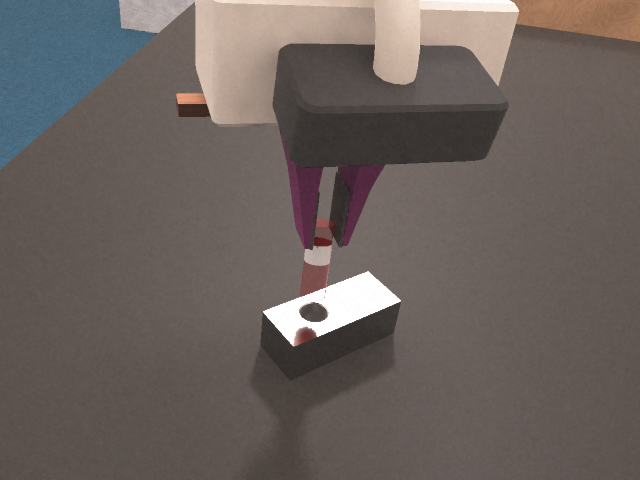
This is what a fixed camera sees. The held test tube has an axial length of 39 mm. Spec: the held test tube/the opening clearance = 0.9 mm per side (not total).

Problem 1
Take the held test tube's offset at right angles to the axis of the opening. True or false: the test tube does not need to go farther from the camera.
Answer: False
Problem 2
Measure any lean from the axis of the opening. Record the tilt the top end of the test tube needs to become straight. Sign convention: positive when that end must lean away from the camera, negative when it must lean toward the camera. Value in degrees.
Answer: -15°
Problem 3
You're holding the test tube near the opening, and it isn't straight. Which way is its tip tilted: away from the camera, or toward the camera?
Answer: toward
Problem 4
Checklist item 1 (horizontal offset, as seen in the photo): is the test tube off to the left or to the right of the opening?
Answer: Left
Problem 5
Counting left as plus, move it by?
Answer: -2 mm
